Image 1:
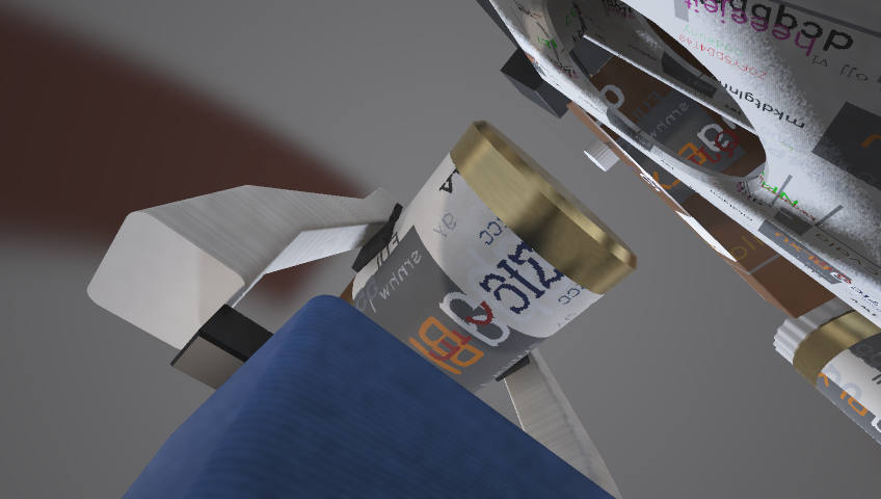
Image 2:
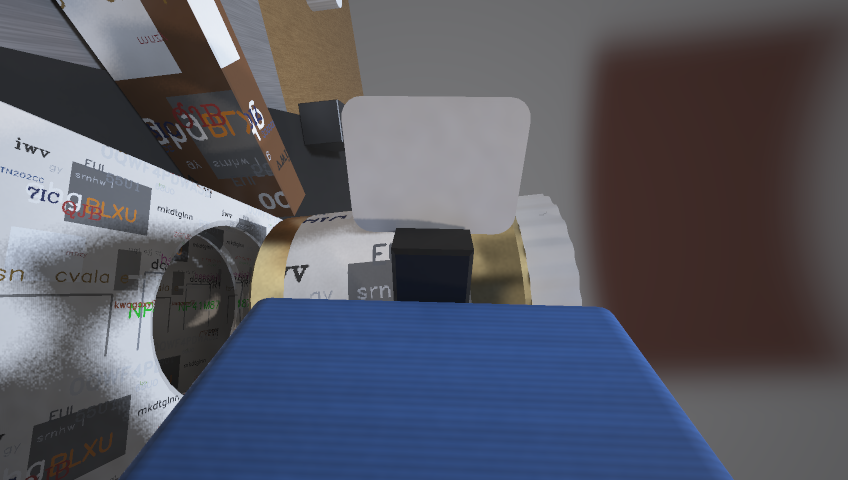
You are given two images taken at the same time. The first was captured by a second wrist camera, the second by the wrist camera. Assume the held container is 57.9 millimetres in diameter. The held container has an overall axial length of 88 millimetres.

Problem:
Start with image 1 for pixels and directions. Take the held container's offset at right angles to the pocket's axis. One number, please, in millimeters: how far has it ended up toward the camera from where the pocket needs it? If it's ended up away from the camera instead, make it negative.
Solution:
-1.3 mm
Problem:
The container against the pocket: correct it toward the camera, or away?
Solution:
toward the camera
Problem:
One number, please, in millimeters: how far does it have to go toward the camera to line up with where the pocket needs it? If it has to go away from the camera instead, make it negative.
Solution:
+1.3 mm
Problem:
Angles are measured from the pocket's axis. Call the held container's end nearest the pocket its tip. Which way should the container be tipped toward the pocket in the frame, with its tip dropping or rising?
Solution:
dropping
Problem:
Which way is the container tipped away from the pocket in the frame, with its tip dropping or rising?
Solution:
rising
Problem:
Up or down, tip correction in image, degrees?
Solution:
Down 2°
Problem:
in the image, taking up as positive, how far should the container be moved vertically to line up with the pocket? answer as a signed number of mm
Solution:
+3.4 mm
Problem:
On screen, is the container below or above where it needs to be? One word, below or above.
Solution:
below
